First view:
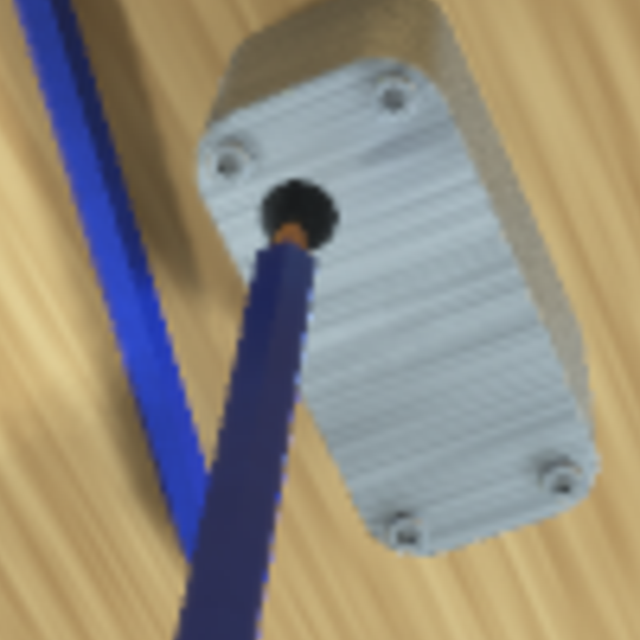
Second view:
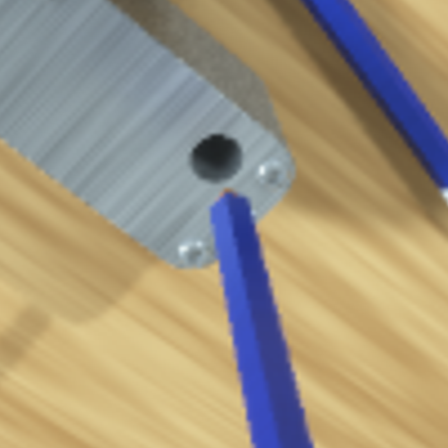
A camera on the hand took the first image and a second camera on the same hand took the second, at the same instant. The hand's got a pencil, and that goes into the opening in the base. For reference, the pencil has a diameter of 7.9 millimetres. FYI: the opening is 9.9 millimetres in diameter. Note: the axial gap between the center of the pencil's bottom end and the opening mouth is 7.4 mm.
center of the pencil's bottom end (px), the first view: (294, 220)
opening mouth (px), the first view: (298, 217)
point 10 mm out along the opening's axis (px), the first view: (291, 249)
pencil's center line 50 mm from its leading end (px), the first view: (248, 471)
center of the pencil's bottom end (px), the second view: (226, 189)
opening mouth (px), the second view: (216, 158)
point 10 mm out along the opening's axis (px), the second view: (222, 183)
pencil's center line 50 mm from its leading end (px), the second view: (253, 310)
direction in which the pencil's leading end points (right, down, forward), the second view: [-0.14, -0.34, 0.93]
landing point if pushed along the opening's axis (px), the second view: (221, 170)
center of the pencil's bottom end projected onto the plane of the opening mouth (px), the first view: (299, 197)

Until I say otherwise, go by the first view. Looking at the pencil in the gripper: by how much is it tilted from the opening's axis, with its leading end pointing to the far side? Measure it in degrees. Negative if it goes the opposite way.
-6.6

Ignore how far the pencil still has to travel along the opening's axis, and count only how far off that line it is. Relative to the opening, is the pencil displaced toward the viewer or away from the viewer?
Toward the viewer

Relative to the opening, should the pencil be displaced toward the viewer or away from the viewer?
Away from the viewer
